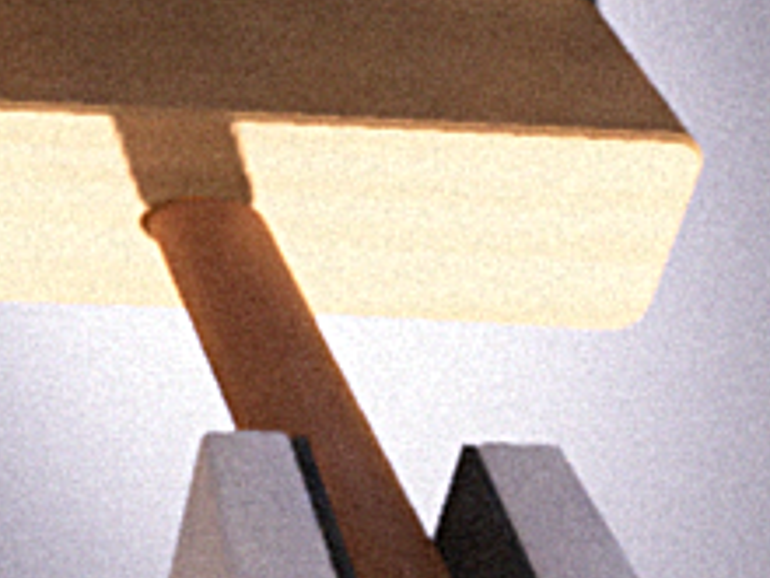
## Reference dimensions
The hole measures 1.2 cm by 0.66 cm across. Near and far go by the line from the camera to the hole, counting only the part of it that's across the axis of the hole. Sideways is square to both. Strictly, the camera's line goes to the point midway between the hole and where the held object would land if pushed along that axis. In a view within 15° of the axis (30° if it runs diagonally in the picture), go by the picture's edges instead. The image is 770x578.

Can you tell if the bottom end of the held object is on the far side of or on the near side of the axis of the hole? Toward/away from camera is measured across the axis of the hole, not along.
Near side
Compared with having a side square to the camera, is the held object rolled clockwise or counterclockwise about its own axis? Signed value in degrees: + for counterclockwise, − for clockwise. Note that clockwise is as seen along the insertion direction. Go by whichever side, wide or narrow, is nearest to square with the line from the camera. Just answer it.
-28
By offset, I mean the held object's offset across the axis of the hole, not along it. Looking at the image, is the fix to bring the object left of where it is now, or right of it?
The fix is to bring it left.
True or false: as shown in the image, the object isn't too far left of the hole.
True
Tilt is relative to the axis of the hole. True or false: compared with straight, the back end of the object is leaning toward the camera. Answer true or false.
true
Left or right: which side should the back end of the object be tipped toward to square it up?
Left
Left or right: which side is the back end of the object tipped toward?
Right
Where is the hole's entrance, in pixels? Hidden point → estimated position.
[198, 223]
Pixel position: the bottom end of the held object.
[206, 221]
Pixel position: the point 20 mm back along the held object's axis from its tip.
[274, 367]
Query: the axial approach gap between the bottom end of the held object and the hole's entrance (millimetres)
1.5
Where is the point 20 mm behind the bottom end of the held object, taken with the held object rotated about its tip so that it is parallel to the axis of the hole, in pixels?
[259, 379]
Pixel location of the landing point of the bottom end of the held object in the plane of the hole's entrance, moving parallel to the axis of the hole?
[202, 210]
